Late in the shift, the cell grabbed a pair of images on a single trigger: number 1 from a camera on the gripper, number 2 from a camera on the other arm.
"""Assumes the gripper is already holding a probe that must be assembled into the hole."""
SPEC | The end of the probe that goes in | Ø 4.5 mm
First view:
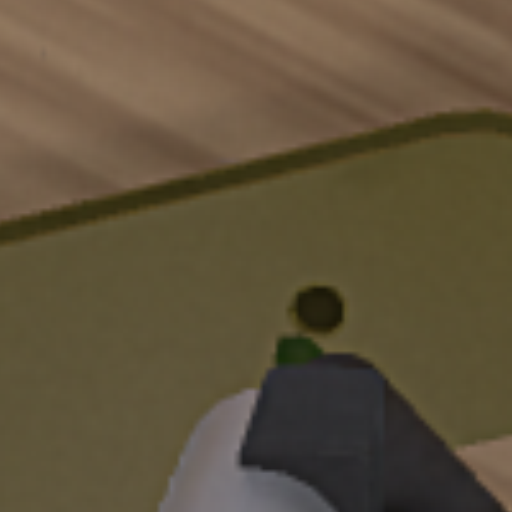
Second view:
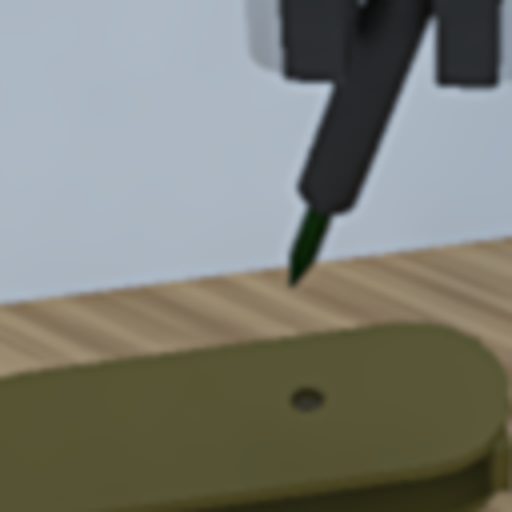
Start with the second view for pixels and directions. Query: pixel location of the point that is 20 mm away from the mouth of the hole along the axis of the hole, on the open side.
[300, 305]
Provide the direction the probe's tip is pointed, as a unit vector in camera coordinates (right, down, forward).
[-0.25, 0.69, 0.68]
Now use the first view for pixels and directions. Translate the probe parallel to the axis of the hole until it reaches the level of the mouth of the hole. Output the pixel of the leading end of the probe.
[300, 281]
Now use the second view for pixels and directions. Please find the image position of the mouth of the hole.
[306, 397]
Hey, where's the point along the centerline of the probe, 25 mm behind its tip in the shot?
[336, 167]
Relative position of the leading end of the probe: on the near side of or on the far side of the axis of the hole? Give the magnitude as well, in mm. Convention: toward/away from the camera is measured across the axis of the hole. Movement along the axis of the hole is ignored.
3 mm to the far side
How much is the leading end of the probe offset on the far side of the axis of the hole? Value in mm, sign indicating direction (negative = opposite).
3
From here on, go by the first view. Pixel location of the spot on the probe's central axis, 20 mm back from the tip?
[335, 406]
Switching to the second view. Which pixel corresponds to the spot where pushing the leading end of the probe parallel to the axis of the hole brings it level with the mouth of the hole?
[297, 382]
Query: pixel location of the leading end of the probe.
[291, 287]
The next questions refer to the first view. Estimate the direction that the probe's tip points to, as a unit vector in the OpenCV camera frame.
[-0.30, -0.15, 0.94]
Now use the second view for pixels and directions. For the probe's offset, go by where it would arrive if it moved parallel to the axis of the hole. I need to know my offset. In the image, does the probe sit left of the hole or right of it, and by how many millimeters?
Left of it, 1 mm
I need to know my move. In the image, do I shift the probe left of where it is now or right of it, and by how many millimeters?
Right of it, 1 mm
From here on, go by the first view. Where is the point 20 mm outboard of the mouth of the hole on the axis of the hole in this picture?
[301, 370]
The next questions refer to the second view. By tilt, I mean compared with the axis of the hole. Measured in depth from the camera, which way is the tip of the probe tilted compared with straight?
Away from the camera
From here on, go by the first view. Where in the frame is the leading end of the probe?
[281, 339]
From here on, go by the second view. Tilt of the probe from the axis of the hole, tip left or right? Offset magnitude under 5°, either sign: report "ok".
left
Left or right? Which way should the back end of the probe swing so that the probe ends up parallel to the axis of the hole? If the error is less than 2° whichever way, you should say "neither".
left
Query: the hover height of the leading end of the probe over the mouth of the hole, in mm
21
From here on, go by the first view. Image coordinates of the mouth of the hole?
[318, 312]
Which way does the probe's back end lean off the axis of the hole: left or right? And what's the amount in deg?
18° right
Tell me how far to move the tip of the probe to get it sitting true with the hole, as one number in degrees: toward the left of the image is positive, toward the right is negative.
-18°
